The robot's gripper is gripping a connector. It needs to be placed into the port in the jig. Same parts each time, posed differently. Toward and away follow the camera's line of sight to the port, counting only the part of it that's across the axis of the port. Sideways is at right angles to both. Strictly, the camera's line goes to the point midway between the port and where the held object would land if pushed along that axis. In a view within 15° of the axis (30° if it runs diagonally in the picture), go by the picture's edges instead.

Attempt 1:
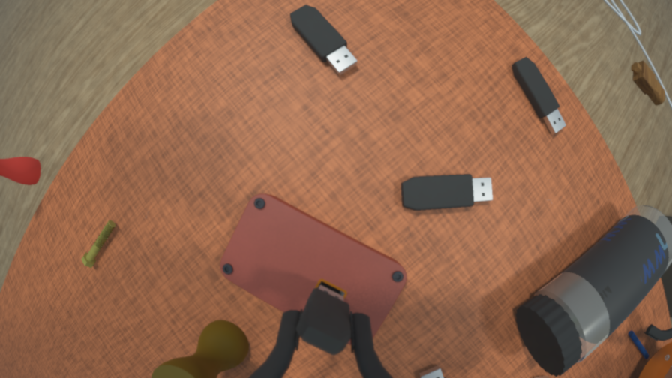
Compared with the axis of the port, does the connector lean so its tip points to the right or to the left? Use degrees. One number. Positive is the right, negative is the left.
0
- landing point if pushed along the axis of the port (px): [330, 291]

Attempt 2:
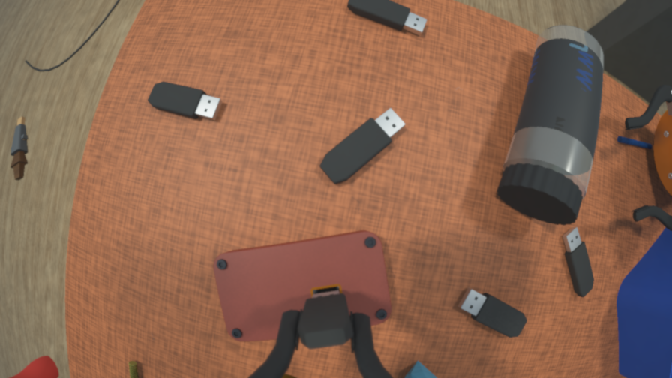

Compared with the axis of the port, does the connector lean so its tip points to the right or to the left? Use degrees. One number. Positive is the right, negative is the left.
0
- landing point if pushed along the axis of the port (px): [326, 292]

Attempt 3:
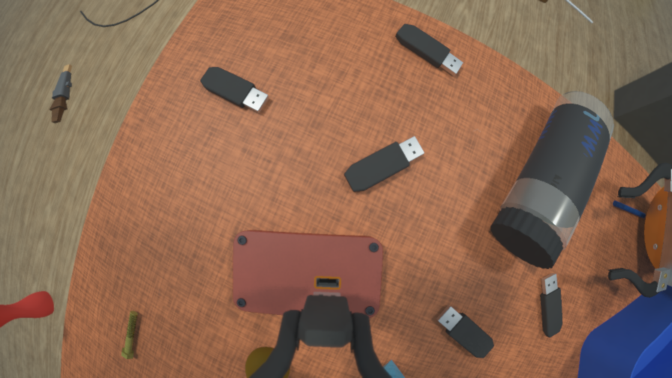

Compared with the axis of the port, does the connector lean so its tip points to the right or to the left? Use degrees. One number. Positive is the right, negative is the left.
0
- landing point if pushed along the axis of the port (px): [327, 282]

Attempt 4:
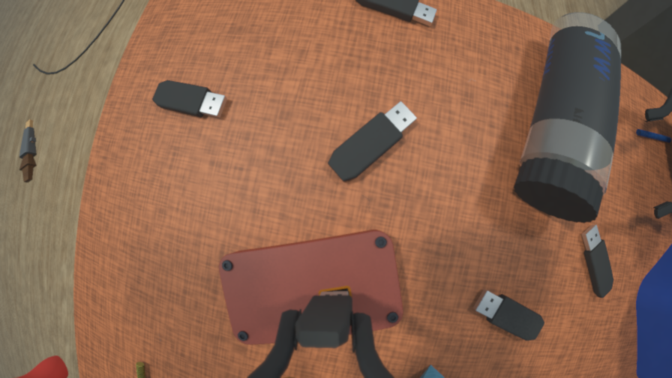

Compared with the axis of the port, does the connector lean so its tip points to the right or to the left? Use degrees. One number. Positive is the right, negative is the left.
3
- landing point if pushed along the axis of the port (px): [335, 295]

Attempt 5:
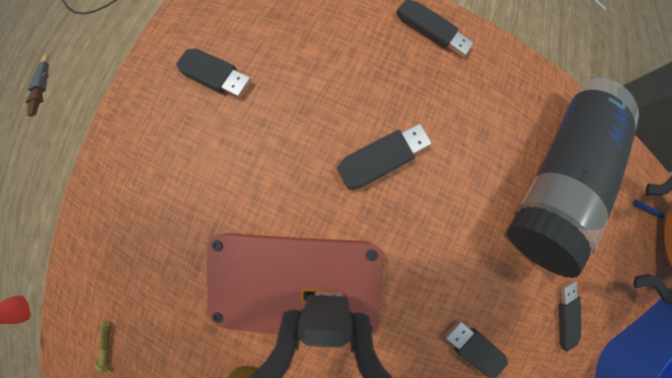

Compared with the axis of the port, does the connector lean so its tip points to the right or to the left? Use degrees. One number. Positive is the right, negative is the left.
1
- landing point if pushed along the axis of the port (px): [328, 295]

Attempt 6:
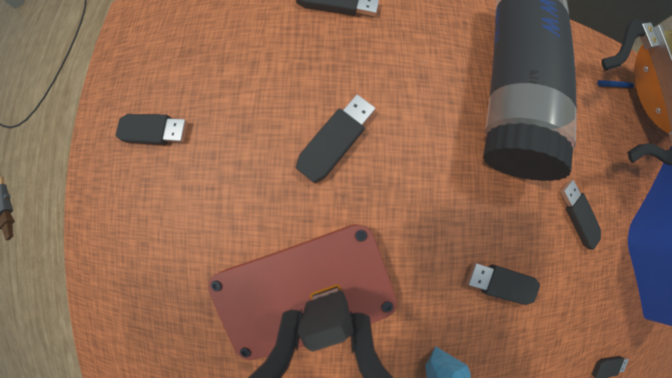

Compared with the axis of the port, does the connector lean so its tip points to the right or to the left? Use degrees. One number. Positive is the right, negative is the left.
0
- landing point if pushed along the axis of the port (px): [327, 295]

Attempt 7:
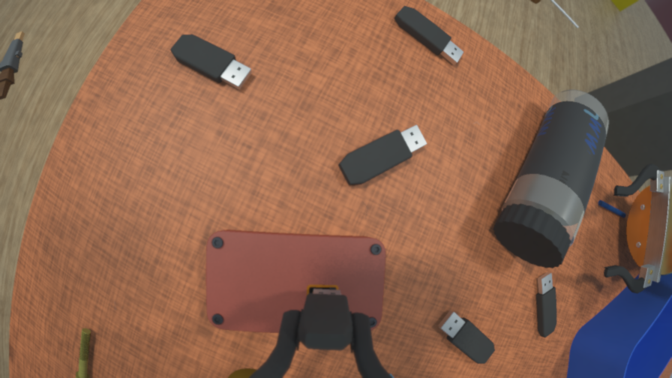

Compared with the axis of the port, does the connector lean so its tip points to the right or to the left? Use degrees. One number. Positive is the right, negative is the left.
10
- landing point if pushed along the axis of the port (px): [325, 292]

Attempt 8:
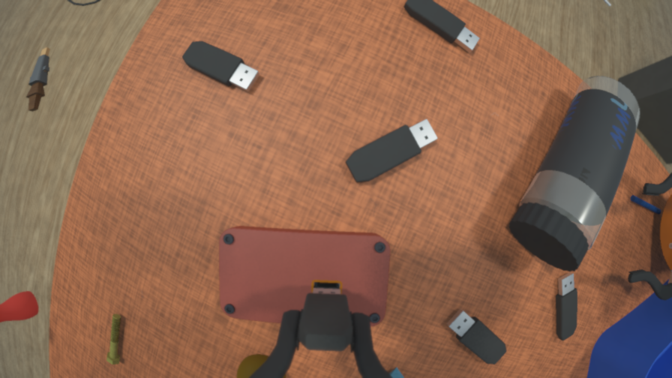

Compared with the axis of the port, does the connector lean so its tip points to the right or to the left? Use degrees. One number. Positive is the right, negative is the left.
0
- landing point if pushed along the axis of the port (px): [326, 287]
